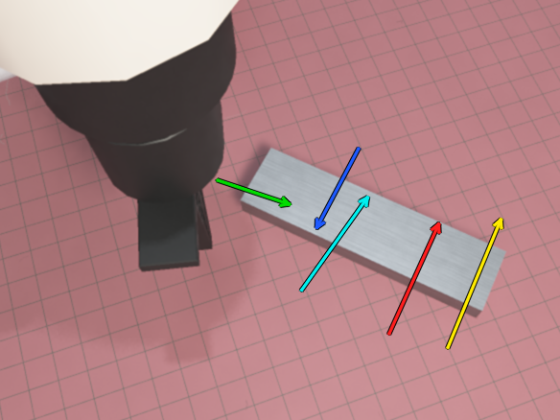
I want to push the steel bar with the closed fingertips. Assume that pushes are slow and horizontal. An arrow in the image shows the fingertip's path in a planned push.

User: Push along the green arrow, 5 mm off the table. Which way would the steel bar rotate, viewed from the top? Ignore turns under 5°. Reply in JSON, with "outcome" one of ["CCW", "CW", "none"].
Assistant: {"outcome": "none"}
